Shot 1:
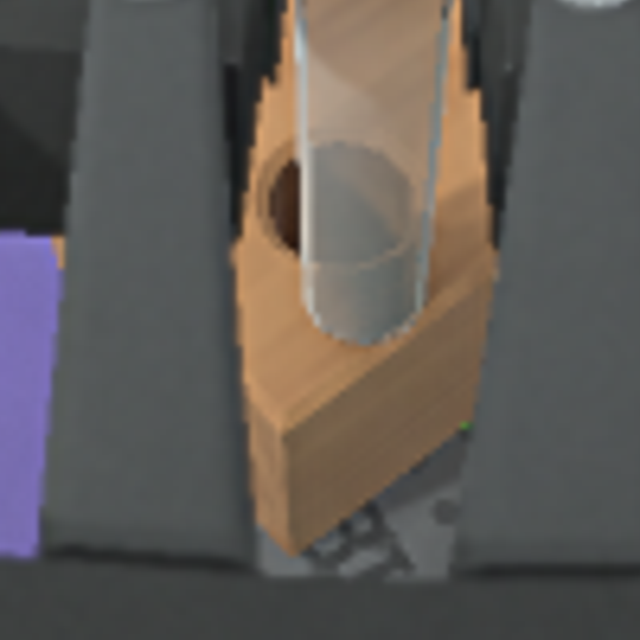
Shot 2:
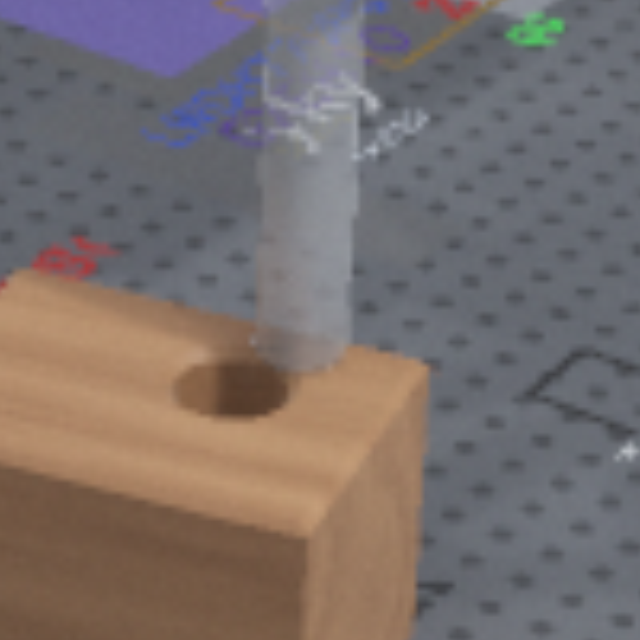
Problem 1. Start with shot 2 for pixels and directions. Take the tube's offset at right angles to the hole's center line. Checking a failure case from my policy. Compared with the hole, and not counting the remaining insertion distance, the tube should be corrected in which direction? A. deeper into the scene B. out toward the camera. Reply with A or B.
B
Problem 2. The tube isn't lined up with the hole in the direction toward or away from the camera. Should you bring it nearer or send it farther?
Nearer
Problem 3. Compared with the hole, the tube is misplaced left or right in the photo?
Right
